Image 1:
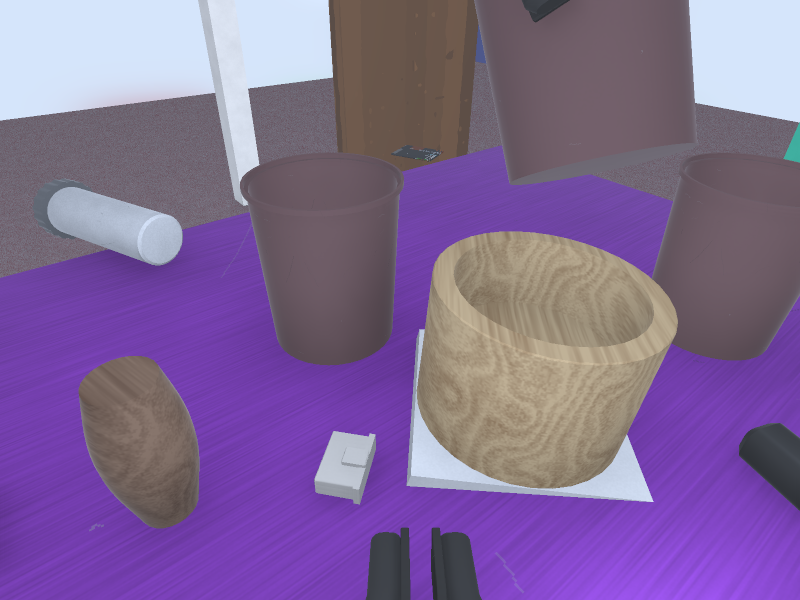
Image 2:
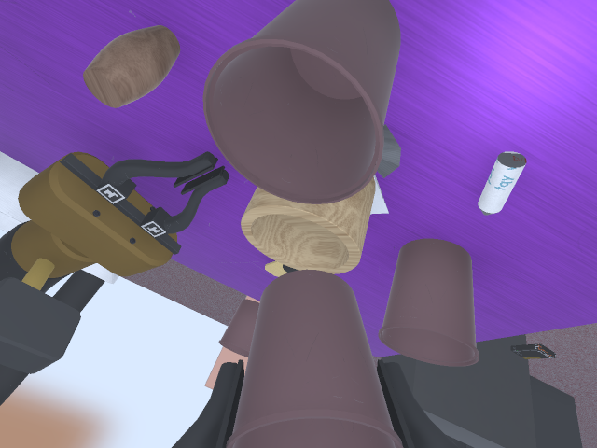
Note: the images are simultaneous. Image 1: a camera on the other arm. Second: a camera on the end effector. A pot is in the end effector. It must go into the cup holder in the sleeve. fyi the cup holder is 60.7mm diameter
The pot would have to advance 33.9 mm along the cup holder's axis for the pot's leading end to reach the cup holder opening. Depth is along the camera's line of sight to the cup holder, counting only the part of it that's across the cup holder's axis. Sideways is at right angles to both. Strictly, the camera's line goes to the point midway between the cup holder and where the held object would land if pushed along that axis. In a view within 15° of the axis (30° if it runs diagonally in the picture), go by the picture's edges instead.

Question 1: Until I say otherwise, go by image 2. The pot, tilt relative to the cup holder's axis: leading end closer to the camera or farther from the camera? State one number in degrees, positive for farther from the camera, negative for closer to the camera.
29.2

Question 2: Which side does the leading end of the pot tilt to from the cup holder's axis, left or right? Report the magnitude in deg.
12.4° left

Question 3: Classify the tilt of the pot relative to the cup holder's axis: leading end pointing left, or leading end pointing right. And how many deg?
12.4° left

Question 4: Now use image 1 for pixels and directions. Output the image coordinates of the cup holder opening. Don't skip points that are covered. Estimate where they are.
[550, 284]

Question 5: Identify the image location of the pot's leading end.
[597, 166]

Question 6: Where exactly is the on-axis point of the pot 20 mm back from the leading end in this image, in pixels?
[588, 97]

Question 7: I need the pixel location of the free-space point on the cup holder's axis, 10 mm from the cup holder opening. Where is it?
[559, 256]

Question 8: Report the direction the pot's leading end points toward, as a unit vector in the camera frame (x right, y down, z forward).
[0.17, 0.98, 0.10]

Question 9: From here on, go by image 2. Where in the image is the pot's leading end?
[308, 307]

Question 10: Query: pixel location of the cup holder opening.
[298, 245]

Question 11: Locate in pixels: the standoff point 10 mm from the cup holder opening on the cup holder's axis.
[293, 259]

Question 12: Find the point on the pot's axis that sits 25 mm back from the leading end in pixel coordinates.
[309, 347]

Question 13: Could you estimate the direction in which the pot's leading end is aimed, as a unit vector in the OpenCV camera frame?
[0.00, -0.52, 0.86]

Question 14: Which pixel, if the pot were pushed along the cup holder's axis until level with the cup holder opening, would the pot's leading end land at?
[324, 252]

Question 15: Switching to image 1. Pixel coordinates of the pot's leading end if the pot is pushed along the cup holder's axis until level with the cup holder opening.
[567, 265]

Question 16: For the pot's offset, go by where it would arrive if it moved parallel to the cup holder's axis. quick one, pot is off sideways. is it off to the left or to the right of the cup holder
to the right

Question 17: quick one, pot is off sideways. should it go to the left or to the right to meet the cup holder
to the left
